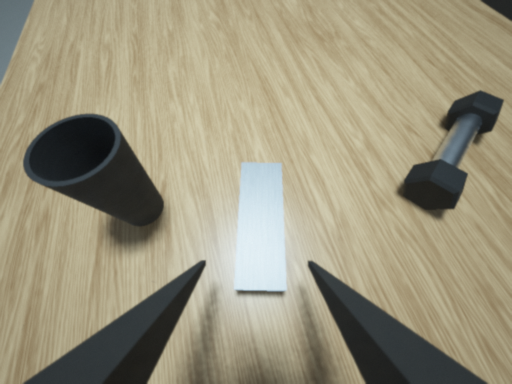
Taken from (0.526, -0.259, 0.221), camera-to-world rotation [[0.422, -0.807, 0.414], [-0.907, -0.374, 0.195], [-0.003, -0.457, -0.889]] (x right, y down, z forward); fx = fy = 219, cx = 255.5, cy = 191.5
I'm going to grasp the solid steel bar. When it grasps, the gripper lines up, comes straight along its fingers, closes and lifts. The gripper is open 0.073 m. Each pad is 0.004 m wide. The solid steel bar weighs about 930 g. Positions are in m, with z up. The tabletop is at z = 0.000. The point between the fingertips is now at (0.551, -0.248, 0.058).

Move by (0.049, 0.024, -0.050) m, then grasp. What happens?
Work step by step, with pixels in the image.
Open fingertips: (220, 216) and (290, 216)
Their height above the table: 0.007 m
Way in: clear.
The fingers overlap it by 0.018 m from their tips.
Width at the pads: 0.043 m
Once gripped, the pads press on it head-on.
Weight: about 930 g
Center of mass: (260, 221)
The pads can hold that.
Answer: It's held firmly, and lifts cleanly.
